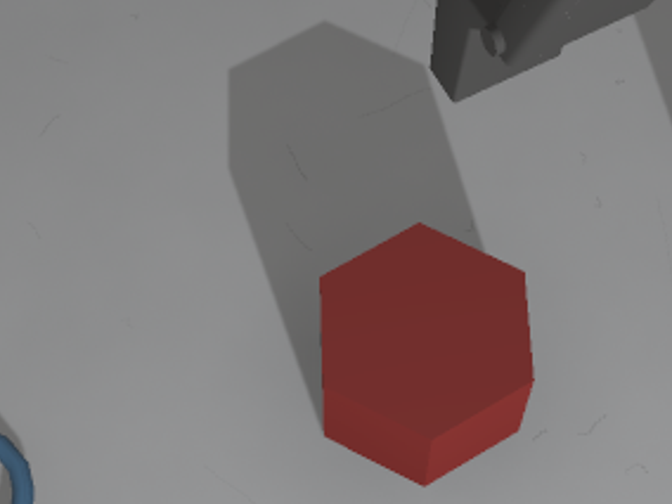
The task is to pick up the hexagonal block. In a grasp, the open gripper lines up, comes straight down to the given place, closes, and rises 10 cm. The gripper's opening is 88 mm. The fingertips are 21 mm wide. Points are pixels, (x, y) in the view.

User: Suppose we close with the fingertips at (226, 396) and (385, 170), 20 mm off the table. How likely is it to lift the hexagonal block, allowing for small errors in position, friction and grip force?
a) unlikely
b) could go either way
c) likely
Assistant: a
